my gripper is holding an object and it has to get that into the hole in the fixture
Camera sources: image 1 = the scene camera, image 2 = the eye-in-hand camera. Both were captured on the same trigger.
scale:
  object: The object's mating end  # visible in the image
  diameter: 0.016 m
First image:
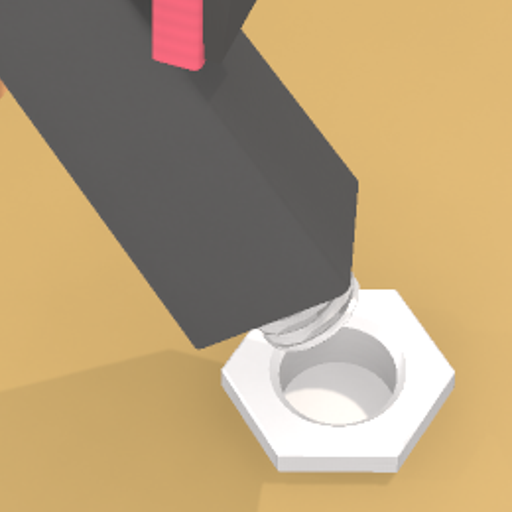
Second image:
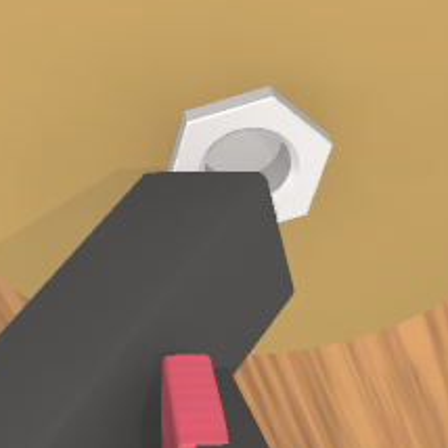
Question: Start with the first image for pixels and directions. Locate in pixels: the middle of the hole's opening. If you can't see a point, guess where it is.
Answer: (338, 369)
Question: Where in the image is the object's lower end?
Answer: (314, 312)
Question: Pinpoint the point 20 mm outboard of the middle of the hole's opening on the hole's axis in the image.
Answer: (339, 288)
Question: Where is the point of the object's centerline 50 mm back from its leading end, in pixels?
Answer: (129, 66)
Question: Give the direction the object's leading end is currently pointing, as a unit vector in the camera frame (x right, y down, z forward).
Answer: [0.51, 0.69, 0.52]
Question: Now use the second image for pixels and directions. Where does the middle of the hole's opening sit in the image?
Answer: (249, 170)
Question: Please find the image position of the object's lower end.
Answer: (240, 205)
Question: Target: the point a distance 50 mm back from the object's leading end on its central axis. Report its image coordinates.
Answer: (111, 362)
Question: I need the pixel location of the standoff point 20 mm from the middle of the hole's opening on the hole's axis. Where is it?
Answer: (267, 232)
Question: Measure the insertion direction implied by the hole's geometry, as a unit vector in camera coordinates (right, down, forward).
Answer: [-0.03, -0.49, 0.87]
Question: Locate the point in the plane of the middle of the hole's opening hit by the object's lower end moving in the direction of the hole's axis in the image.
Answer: (230, 169)
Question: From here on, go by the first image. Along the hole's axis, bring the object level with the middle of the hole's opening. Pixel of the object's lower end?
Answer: (314, 360)
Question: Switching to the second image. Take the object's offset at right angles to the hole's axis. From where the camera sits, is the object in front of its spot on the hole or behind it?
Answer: in front
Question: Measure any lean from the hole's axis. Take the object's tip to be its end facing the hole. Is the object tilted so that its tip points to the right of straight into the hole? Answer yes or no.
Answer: yes
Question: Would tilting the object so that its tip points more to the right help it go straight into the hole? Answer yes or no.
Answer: no
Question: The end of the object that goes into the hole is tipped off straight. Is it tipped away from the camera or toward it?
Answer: away
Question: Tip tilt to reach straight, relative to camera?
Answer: 13° toward the camera.
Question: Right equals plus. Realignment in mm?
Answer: 3.5 mm
